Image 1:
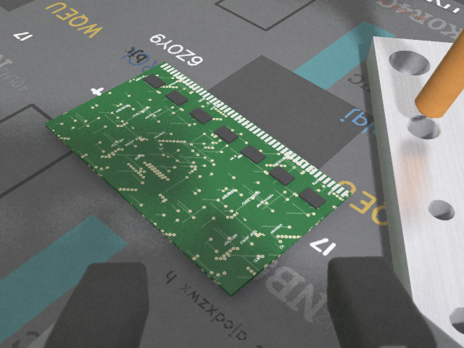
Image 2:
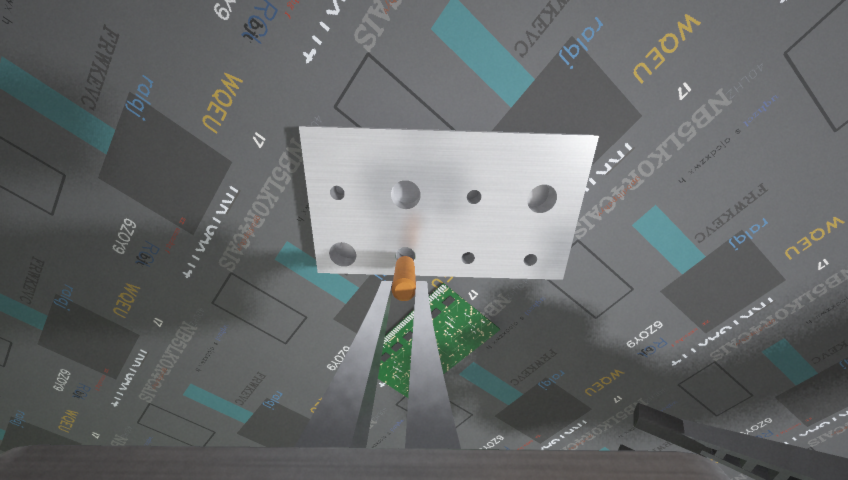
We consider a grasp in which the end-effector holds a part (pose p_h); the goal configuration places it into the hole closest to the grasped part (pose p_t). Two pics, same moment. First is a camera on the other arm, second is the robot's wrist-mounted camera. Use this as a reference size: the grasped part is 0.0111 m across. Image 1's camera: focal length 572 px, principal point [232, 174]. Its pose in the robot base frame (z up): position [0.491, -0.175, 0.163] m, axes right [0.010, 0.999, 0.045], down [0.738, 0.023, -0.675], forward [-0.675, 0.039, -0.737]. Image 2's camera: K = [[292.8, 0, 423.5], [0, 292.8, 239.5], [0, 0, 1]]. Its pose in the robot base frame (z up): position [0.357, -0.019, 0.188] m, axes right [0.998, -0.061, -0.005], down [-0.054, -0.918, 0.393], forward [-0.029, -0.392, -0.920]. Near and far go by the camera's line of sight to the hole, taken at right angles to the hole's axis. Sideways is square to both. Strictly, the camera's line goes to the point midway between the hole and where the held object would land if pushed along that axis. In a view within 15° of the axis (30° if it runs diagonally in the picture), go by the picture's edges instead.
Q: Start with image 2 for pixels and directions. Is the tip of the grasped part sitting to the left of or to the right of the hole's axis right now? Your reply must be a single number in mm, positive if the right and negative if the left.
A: 0.5

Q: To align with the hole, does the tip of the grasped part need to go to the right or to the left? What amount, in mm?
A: left, 0.5 mm

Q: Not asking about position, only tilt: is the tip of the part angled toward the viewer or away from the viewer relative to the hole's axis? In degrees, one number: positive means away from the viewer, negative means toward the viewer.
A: 12

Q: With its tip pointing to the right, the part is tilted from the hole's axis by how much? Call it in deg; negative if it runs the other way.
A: -1

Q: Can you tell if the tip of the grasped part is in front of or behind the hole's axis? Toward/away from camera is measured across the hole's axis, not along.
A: behind
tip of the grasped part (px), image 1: [427, 109]
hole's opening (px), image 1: [423, 127]
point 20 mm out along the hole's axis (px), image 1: [440, 83]
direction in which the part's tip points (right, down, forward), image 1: [-0.24, 0.61, 0.76]
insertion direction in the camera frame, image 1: [-0.04, 0.67, 0.74]
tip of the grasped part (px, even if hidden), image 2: [405, 264]
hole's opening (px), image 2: [405, 256]
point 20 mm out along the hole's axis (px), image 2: [403, 272]
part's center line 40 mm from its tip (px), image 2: [404, 289]
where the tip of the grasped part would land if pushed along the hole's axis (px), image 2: [406, 258]
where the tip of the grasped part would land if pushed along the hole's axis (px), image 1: [420, 127]

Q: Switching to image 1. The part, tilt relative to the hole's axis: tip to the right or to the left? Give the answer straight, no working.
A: left

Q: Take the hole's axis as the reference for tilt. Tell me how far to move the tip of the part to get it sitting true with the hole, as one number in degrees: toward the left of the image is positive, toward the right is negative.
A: -12°
